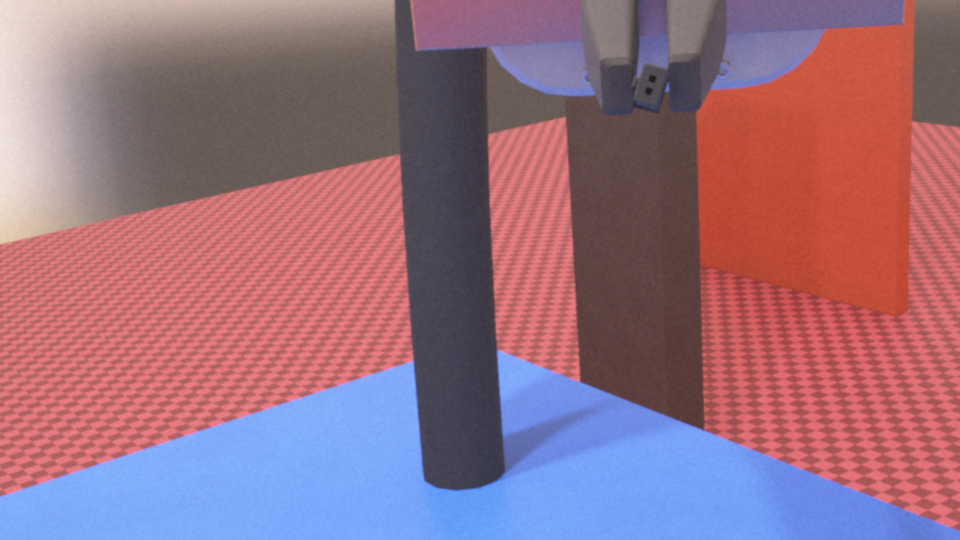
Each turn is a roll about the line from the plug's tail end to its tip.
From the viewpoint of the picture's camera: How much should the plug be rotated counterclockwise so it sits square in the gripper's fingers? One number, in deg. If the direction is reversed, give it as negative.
+18.7
